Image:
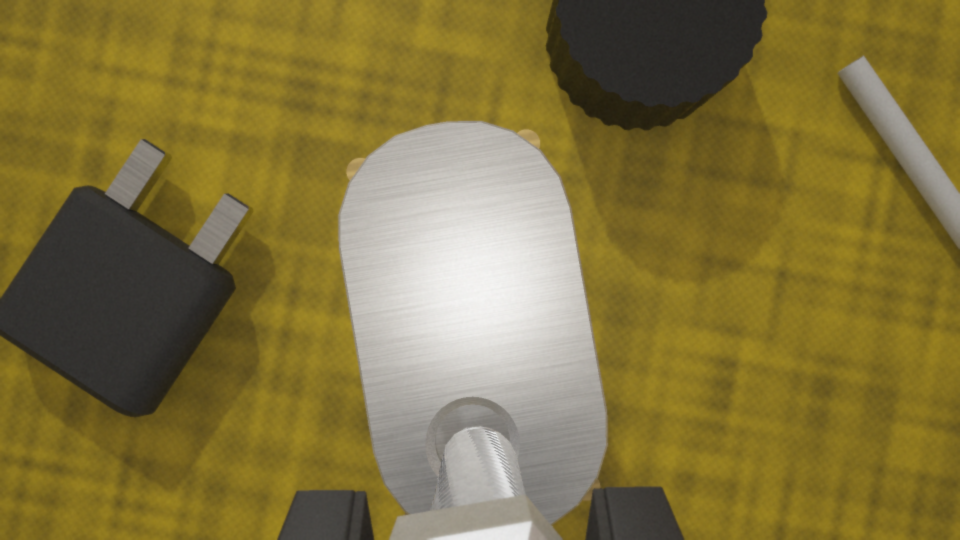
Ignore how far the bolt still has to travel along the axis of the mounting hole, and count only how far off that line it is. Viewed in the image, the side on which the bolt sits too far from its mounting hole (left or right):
Right
